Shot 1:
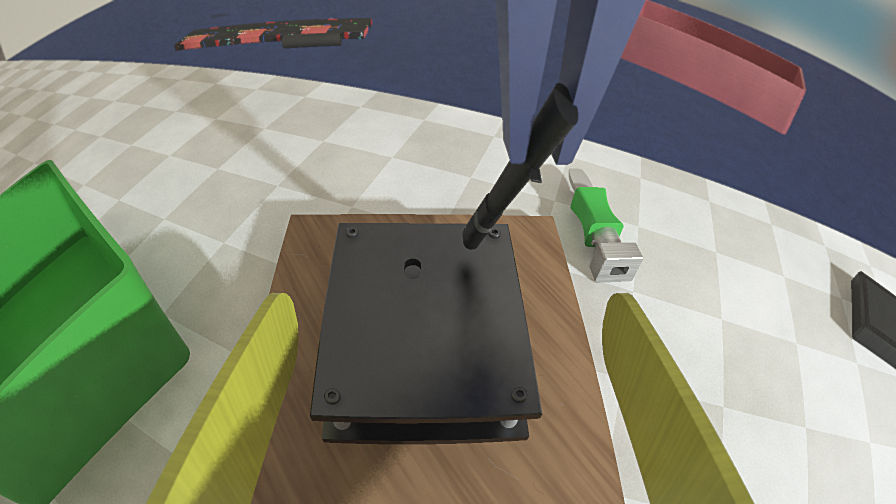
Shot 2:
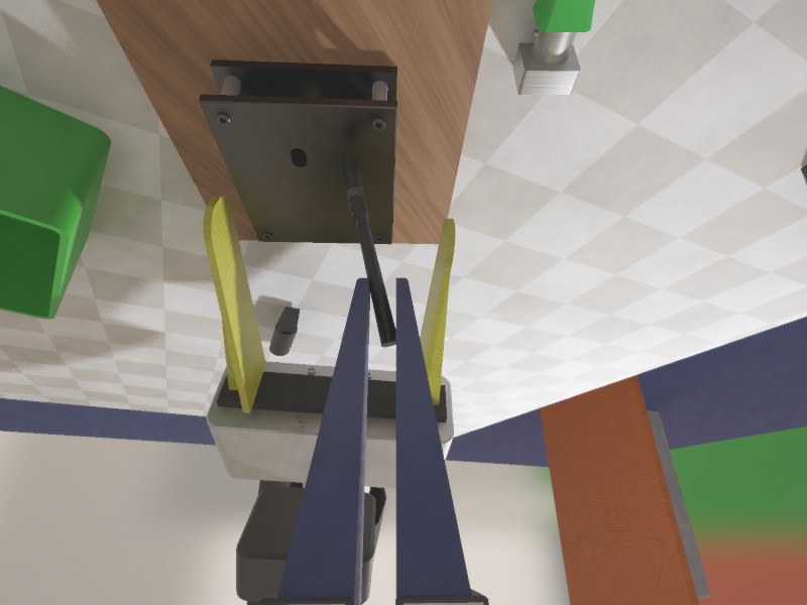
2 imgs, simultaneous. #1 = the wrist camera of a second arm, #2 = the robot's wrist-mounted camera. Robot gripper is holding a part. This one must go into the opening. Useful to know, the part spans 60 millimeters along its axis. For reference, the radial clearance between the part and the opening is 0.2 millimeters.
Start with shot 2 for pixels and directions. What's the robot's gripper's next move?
Swing the part's rear end 17 degrees left and 13 degrees towards the camera, pivoting on its tip. Move the part 16 mm left and 9 mm away from the camera. Then push it straight in.
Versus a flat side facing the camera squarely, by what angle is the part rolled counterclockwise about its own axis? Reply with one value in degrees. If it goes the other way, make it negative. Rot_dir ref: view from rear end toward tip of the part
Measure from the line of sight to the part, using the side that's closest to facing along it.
-3
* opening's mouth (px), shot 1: (412, 268)
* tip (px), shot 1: (469, 238)
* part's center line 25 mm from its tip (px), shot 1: (501, 193)
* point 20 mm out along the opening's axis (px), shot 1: (412, 220)
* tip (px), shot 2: (348, 162)
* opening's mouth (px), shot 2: (298, 158)
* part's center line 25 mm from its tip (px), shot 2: (364, 234)
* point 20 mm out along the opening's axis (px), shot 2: (292, 203)
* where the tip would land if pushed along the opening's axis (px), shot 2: (349, 146)
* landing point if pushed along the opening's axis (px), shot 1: (467, 255)
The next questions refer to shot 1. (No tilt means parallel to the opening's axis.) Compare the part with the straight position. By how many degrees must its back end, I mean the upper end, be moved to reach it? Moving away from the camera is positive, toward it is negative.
+15°
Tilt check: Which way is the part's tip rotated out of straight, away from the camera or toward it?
The tip is rotated 15° away from the camera.
